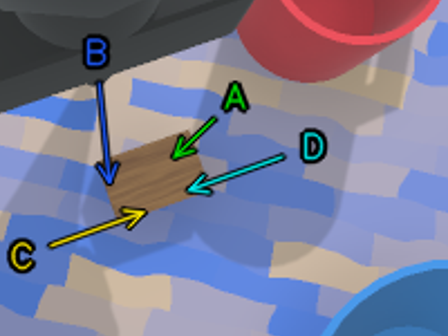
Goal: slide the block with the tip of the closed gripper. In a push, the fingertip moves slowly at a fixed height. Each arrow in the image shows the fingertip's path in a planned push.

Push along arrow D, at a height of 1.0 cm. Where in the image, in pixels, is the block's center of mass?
(152, 177)

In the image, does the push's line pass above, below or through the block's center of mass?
Below it

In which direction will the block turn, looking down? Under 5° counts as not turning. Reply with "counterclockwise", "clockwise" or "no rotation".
clockwise
